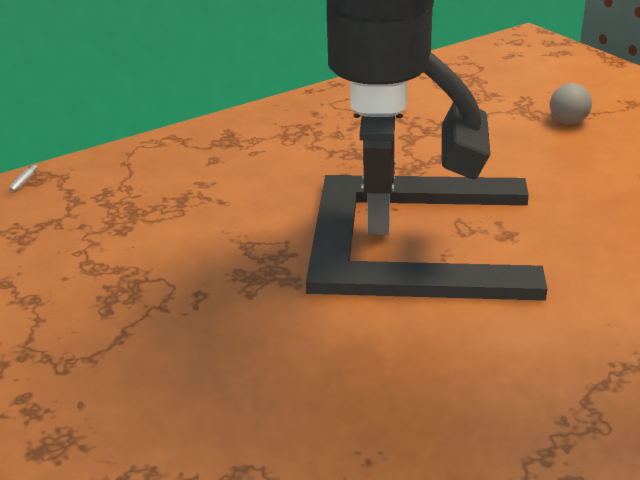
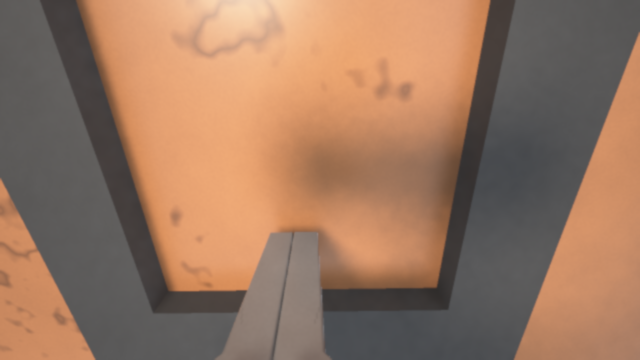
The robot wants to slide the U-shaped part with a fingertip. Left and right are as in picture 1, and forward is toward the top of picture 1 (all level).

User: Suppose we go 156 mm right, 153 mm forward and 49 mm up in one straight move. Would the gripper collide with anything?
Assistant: No
